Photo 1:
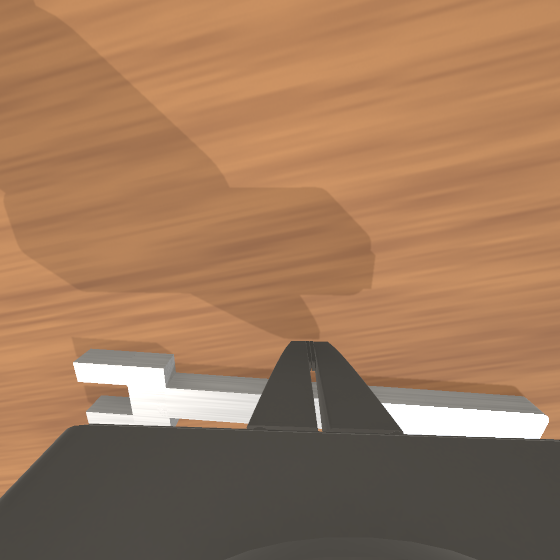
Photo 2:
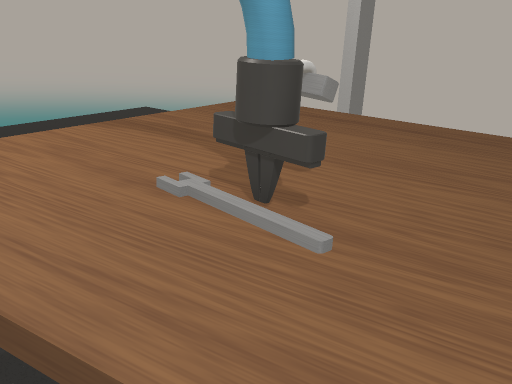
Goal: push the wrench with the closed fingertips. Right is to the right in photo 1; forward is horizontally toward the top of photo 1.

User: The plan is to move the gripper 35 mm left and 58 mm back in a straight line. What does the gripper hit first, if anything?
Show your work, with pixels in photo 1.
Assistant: Path of the gripper's tip: (309, 344) to (243, 431)
Height above the table: 4 mm to 4 mm
After 25 mm, a finger hits the wrench at (260, 394).
Answer: The wrench
